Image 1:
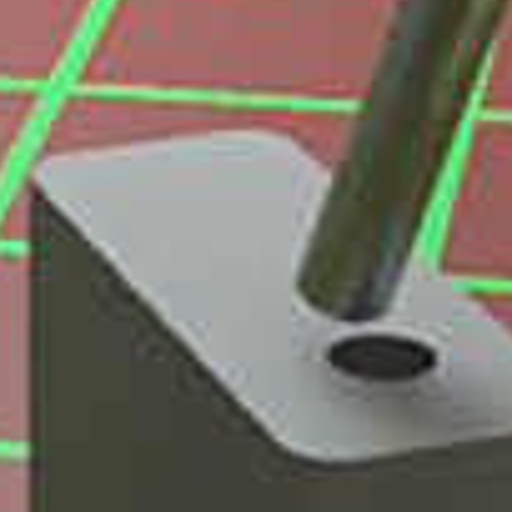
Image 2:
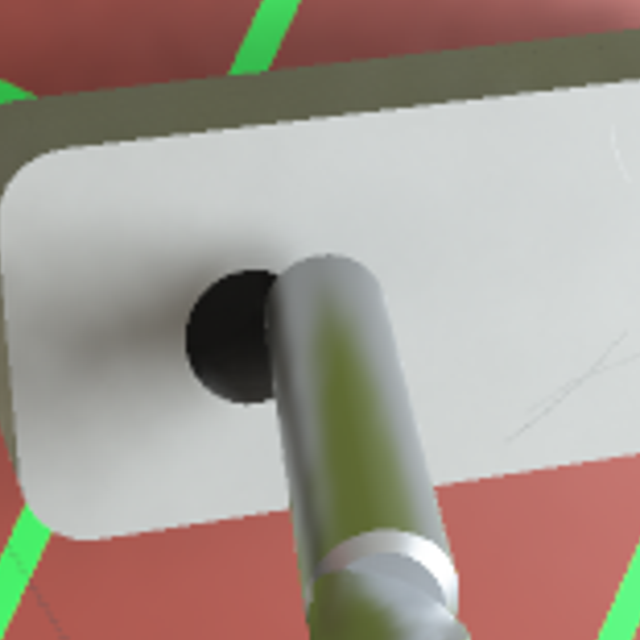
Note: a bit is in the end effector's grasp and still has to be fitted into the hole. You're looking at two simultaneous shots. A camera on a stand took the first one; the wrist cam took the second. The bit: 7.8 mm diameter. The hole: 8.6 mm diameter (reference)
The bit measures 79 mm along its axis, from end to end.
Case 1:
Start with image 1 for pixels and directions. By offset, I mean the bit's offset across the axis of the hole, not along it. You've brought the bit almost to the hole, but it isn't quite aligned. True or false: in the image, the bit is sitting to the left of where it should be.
True

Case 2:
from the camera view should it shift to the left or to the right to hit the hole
to the right

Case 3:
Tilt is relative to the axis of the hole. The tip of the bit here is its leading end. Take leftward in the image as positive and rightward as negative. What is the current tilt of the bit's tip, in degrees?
16°

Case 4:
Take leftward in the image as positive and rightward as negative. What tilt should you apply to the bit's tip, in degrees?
-16°

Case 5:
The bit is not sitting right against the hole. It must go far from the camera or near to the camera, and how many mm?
Near to the camera, by 3.1 mm.
